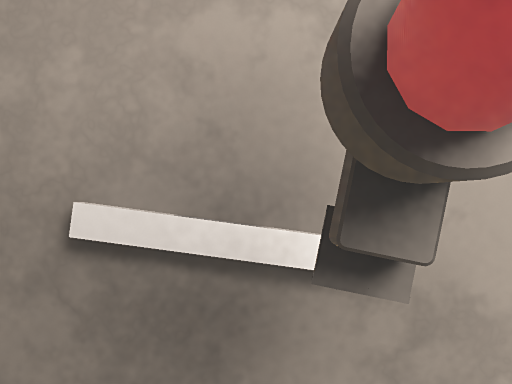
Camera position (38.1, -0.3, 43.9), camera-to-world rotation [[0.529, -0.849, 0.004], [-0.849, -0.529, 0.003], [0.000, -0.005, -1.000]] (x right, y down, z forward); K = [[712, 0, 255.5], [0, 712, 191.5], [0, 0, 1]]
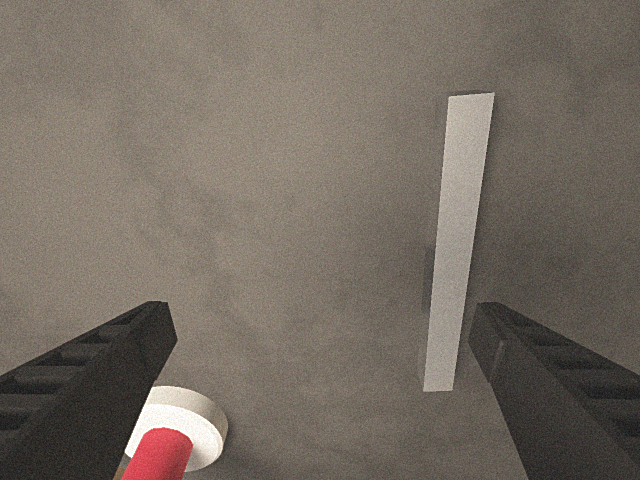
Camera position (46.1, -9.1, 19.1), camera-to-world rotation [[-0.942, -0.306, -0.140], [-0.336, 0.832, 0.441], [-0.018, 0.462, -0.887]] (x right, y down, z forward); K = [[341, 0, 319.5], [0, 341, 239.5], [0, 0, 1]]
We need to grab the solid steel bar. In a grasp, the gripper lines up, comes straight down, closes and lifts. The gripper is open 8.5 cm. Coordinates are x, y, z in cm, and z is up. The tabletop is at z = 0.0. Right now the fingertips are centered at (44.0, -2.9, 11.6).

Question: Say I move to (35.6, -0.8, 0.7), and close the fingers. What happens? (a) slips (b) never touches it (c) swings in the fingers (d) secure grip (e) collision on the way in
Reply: d
